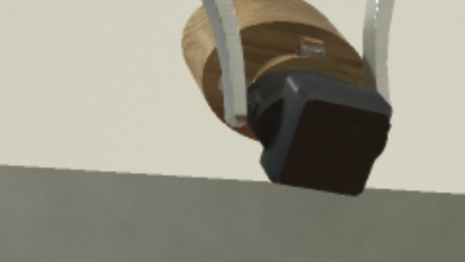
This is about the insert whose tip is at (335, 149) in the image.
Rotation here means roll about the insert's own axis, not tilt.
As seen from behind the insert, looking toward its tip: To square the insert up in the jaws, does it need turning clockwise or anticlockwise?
Clockwise
